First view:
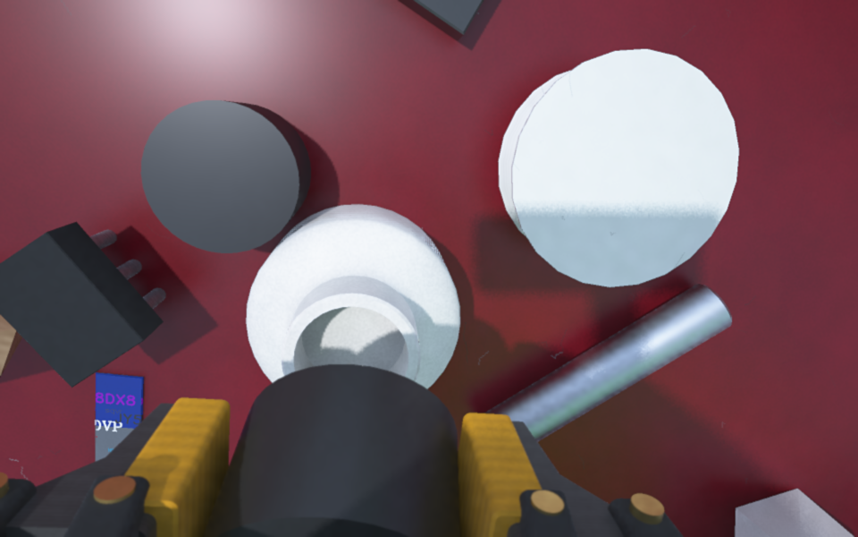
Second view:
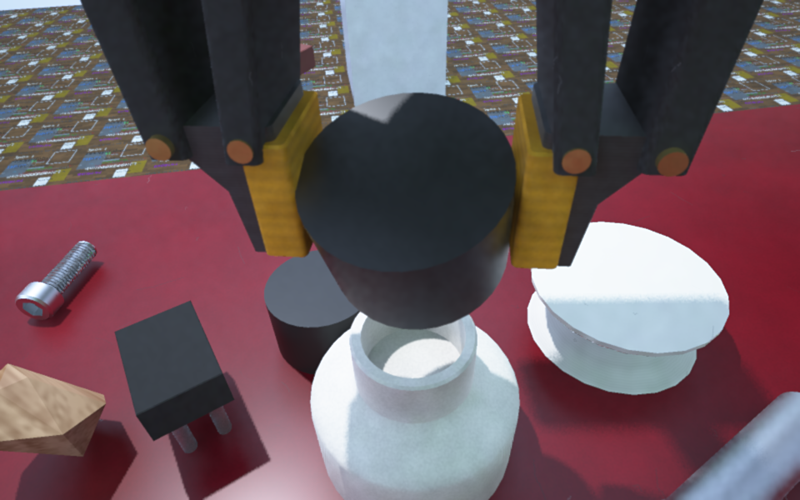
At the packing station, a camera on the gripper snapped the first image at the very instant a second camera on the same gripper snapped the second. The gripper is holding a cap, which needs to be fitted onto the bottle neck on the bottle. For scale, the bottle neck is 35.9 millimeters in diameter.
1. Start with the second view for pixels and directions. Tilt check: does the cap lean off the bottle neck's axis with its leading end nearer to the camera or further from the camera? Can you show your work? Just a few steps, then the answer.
If it were straight, the cap would be seen about 50° from end-on
It's seen about 30° from end-on
Its back end leans 50 - 30 = 20° nearer to the camera, so its leading end points further from the camera
Final answer: further

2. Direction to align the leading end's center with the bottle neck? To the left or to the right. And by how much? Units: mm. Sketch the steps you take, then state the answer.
Leading end at [418, 246], bottle neck at [413, 333]
Gap along the axis ≈ 32.7 mm
Pushed straight on, it lands at [419, 335]
Its miss has a component of 6.5 px to the right
Scale that way ≈ 3.58 px/mm
Offset = 6.5 / 3.58 = 1.8 mm
Final answer: 1.8 mm left

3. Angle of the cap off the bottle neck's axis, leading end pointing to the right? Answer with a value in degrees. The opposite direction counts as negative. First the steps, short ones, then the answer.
Leading end at [418, 246]
20 mm back along its center line: [408, 197]
If it were straight, that would be at [417, 173]
The difference has a component of 10.1 px to the left
At about 4.87 px/mm, that's 10.1 / 4.87 = 2.1 mm
Its back end leans asin(2.1 / 20) = 6° that way, so its leading end points to the right
Final answer: 6

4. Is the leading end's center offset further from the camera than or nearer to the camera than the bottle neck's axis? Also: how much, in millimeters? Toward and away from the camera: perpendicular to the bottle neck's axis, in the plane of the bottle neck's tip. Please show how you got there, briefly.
The second view: leading end at [418, 246], bottle neck at [413, 333]
The first view: leading end at [353, 436], bottle neck at [351, 360]
Let g be the gap along the axis, d the offset away from the second view's camera, and s the offset to the right in the second view
s ≈ 1.8 mm
In the second view it looks 20.2 mm out along the axis: 0.64 g + 0.77 d - 0.01 s = 20.2
In the first view it looks 14.8 mm out along the axis: 0.44 g - 0.89 d - 0.1 s = 14.8
Solving: g = 32.5 mm, d = -0.8 mm
Final answer: 0.8 mm nearer
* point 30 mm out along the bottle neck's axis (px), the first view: [345, 425]
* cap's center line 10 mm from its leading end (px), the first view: [346, 482]
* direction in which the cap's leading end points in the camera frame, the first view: [0.01, -0.57, 0.82]
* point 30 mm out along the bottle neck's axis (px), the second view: [411, 252]
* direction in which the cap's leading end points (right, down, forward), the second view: [0.13, 0.50, 0.86]
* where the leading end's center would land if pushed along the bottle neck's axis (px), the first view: [358, 363]

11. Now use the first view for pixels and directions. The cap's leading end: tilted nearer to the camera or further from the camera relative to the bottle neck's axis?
nearer
